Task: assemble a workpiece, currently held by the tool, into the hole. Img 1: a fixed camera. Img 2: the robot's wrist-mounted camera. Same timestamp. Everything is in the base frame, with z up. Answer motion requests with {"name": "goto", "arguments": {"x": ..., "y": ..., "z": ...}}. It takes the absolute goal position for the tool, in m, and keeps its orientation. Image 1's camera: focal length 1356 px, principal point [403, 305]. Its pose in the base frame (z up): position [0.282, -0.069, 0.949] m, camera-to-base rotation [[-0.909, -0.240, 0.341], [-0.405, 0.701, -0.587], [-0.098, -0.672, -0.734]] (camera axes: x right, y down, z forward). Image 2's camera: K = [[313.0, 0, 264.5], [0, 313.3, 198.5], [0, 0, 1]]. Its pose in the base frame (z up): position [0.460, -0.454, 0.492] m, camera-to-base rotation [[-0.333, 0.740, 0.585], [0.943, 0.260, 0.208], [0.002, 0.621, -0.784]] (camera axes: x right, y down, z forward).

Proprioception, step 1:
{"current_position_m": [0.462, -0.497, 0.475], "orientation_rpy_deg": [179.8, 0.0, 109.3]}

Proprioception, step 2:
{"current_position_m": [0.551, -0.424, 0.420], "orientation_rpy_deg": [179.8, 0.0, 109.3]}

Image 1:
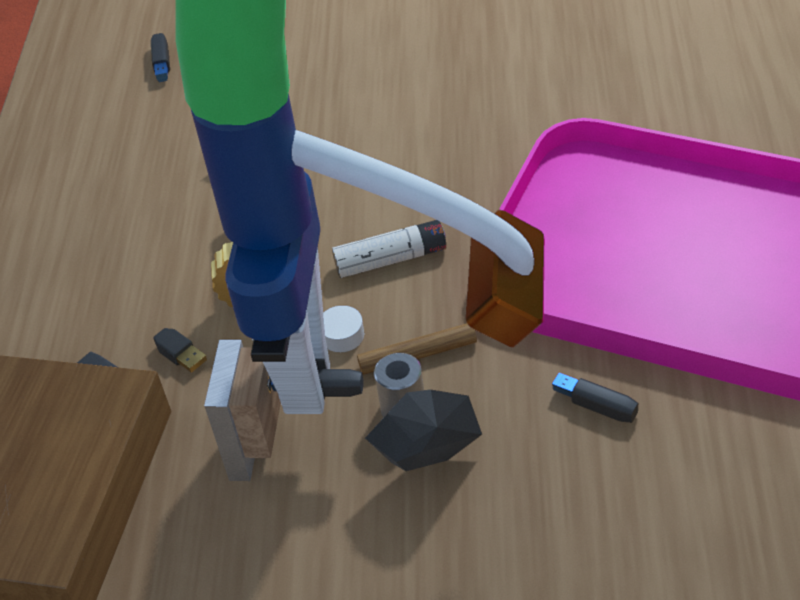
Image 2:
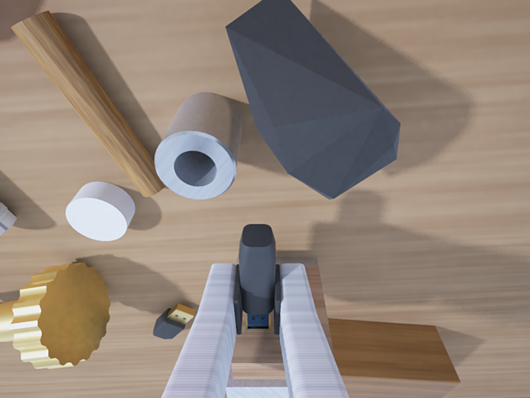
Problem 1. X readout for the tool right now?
0.551

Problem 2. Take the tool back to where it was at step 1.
{"name": "goto", "arguments": {"x": 0.462, "y": -0.497, "z": 0.475}}

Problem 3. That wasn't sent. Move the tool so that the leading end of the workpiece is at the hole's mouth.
{"name": "goto", "arguments": {"x": 0.553, "y": -0.424, "z": 0.420}}
